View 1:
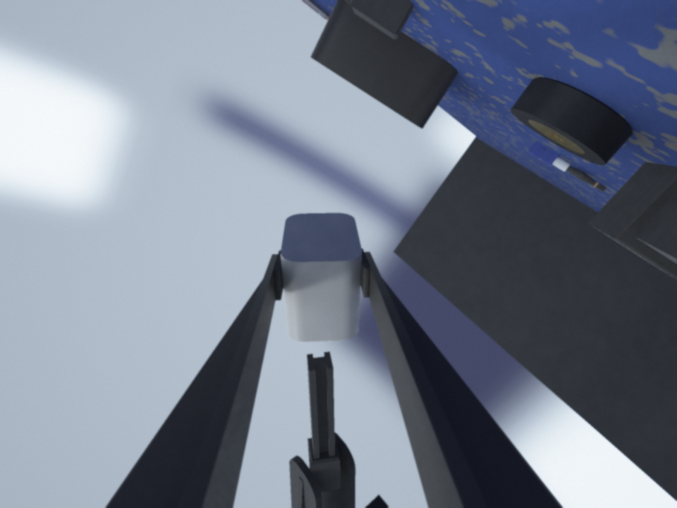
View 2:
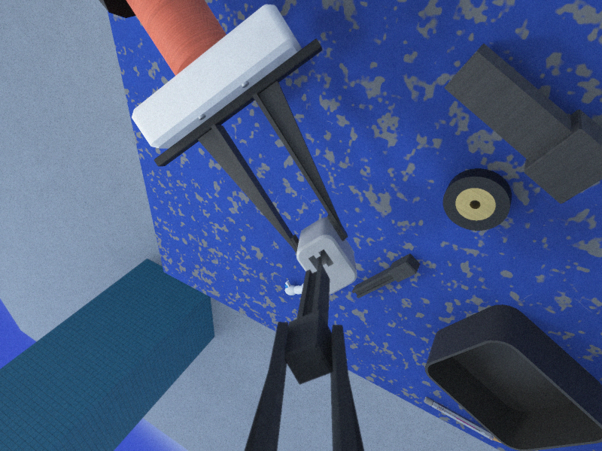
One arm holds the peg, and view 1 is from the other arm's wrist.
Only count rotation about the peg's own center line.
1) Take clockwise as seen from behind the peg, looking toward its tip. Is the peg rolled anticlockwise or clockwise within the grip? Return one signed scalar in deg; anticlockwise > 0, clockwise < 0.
+29
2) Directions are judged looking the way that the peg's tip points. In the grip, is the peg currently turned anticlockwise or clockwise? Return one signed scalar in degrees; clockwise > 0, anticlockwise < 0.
-29
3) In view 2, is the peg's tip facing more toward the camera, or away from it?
away
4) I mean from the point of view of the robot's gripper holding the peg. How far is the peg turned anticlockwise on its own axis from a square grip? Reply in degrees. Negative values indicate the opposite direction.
+29
